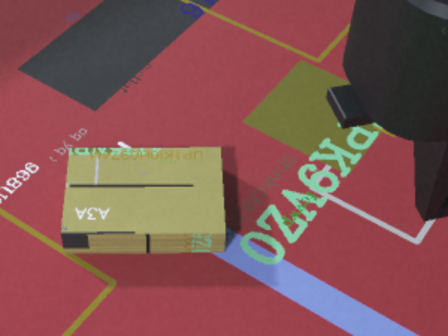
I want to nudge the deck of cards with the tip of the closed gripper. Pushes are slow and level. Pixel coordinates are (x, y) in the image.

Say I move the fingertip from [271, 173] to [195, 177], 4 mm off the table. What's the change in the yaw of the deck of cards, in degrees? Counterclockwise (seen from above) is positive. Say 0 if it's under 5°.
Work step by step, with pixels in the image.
In the image, it goes mostly left.
The center of mass is at [144, 198]. Projected to the push's height, it's at [145, 203].
The push's line passes above the center of mass.
Pushing left, above the center of mass, turns it counterclockwise.
Answer: 12
